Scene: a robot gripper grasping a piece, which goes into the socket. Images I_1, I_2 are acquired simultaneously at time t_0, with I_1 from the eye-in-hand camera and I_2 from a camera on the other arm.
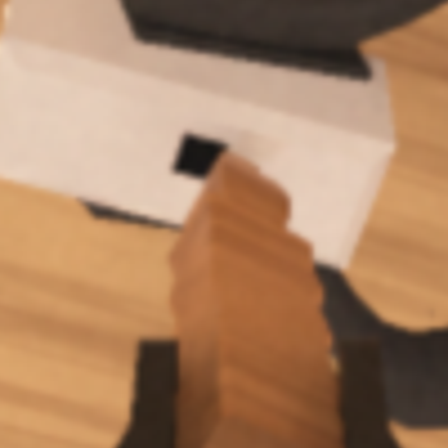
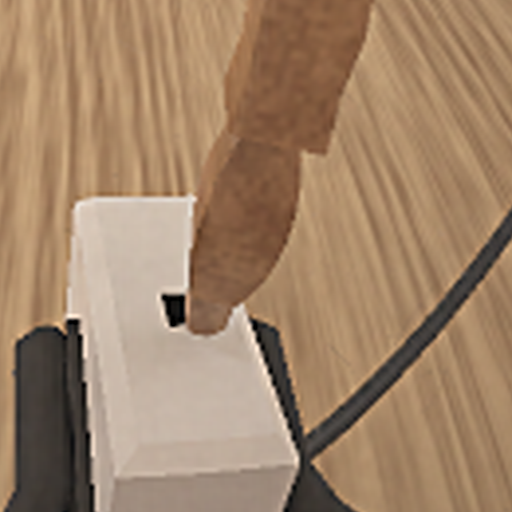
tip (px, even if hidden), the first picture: (232, 166)
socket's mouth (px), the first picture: (199, 158)
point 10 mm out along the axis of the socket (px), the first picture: (198, 210)
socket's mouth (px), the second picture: (189, 308)
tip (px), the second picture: (198, 328)
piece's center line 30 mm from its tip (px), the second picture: (303, 13)
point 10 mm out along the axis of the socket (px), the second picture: (204, 219)
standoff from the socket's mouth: 0 mm
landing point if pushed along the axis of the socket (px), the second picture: (198, 331)
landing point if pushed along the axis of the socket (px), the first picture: (232, 165)
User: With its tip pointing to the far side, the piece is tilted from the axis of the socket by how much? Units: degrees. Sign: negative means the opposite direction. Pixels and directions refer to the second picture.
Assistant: -3
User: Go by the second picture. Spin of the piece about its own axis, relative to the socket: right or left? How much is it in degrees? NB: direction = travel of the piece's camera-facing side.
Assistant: Hard to tell from this view: somewhere between 25° left and 3° right. A closer look or another angle would help.
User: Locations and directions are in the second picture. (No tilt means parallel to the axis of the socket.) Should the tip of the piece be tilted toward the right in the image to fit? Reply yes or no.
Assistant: yes
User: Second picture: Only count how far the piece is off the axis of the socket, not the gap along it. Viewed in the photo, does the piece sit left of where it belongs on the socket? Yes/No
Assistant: No
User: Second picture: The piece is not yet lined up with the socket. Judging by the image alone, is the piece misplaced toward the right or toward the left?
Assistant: Toward the right
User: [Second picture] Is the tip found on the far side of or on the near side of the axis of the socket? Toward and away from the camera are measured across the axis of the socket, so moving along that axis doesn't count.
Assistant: near side
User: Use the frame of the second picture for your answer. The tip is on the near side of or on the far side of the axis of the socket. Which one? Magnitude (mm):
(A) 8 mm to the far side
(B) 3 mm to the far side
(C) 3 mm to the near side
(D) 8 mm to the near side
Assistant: C
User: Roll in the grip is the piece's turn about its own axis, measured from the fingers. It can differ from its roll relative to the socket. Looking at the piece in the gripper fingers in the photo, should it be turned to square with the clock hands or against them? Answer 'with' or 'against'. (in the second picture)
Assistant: against
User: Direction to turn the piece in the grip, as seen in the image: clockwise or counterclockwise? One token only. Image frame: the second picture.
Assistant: counterclockwise
